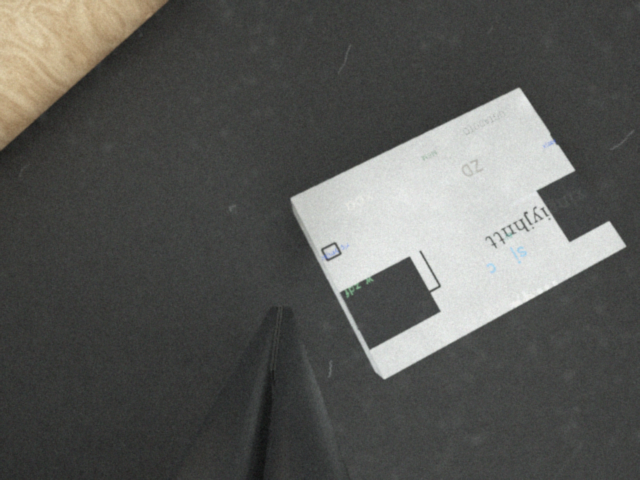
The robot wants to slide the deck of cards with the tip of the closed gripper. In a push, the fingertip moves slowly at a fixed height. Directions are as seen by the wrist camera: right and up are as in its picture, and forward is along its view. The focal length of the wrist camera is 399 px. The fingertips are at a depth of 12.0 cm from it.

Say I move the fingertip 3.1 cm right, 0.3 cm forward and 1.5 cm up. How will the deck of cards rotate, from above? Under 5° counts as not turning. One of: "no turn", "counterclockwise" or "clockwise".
no turn
